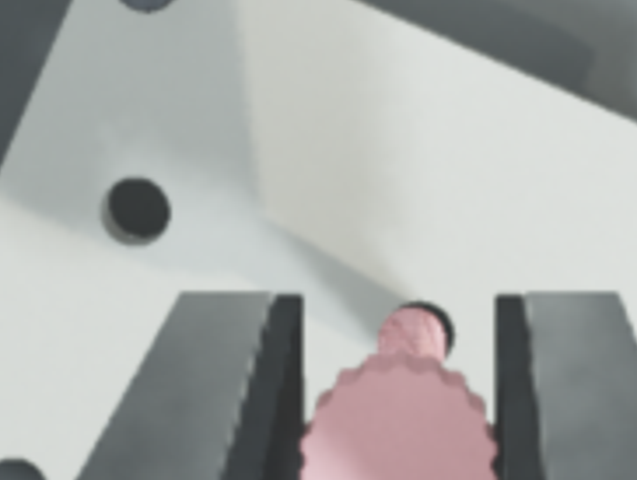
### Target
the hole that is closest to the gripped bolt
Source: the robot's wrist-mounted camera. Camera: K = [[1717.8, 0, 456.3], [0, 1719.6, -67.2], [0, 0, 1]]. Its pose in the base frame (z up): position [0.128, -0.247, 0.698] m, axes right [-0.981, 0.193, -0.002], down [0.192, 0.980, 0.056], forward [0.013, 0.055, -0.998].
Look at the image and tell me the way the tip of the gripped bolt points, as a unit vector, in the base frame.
[0.00, 0.00, -1.00]

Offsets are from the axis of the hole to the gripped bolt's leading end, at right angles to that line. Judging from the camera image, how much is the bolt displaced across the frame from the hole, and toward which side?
0.9 mm toward the left

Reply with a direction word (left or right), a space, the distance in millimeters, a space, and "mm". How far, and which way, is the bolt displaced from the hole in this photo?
left 0.9 mm

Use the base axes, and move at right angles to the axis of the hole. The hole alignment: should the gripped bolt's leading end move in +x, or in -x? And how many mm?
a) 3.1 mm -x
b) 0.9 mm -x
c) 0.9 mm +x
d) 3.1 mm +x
b

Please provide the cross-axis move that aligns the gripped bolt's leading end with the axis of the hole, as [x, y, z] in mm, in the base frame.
[-0.9, 0.0, 0.0]

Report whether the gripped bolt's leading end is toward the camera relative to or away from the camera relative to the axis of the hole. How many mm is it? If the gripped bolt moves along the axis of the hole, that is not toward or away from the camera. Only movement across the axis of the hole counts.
0.3 mm away
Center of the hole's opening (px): (420, 335)
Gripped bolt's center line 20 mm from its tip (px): (403, 411)
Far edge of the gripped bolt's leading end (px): (407, 369)
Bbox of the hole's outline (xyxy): [384, 300, 455, 370]
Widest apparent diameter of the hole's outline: 72 px
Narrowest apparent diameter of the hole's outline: 70 px
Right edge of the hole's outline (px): (455, 338)
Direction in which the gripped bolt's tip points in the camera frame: [0.00, -0.06, 1.00]
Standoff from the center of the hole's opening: 0.2 mm
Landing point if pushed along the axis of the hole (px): (410, 337)
